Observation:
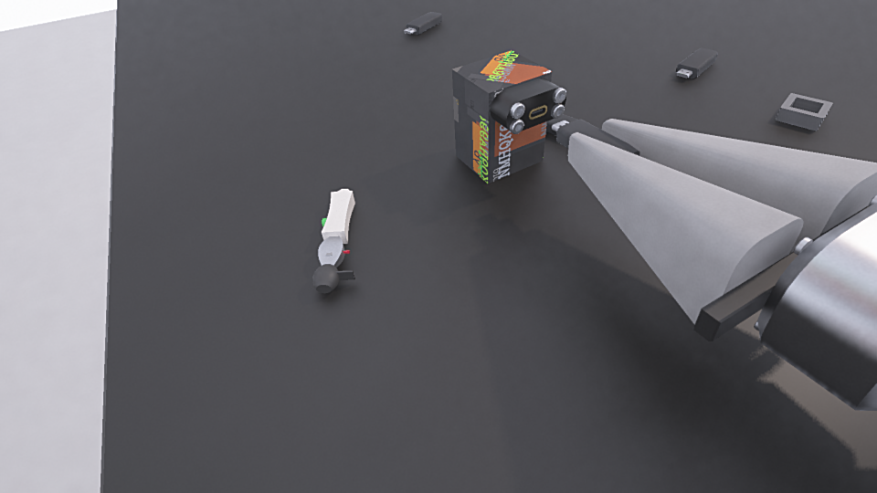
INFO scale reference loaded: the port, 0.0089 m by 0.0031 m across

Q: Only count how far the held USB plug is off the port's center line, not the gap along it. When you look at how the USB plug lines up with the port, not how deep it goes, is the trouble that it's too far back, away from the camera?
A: Yes
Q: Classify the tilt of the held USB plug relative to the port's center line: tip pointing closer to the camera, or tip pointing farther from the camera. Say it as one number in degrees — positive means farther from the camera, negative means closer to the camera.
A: 2.1
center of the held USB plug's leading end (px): (558, 124)
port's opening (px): (538, 112)
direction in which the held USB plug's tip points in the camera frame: [-0.49, -0.54, 0.68]
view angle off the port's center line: 48.3°
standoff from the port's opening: 0.0112 m
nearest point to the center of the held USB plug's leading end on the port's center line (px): (553, 122)
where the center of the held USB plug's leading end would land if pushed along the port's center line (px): (542, 115)
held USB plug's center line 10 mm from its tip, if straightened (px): (573, 133)
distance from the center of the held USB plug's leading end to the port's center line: 0.0039 m
